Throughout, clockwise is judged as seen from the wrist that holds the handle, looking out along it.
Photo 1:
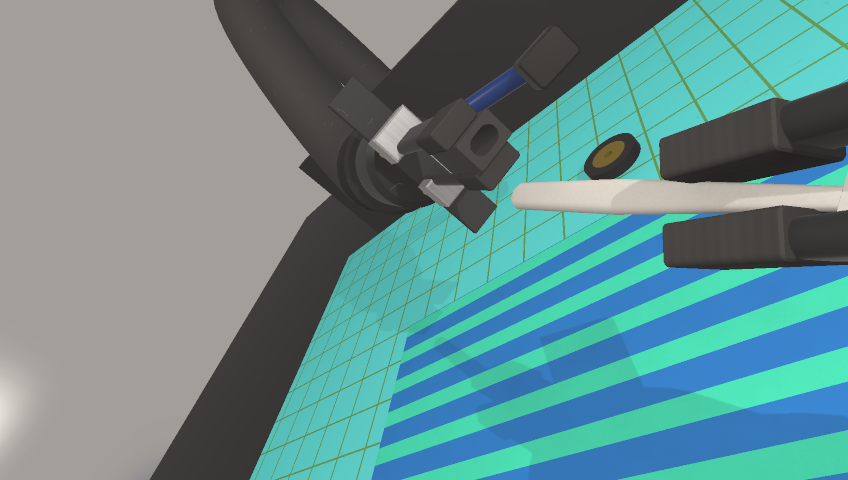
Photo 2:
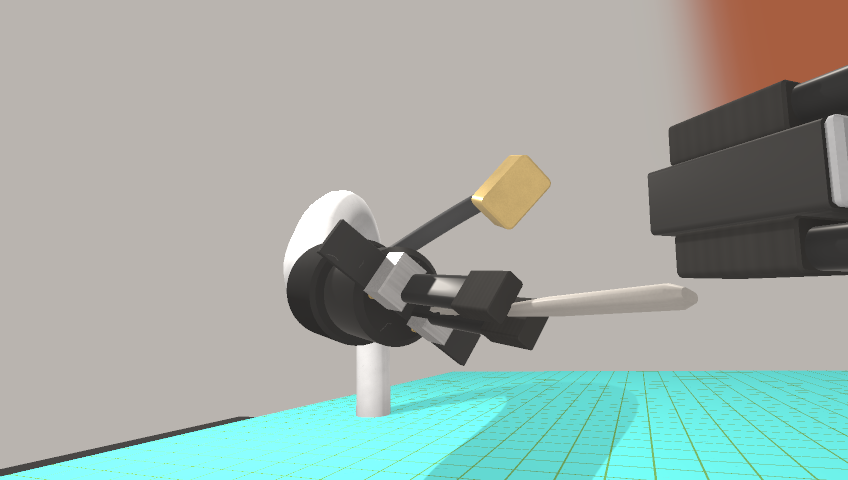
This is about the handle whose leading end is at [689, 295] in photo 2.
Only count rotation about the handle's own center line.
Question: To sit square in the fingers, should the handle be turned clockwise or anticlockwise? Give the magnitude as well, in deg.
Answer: Anticlockwise, 11.7 degrees
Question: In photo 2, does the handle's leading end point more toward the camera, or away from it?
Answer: Toward
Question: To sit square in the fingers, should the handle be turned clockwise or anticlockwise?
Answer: Anticlockwise
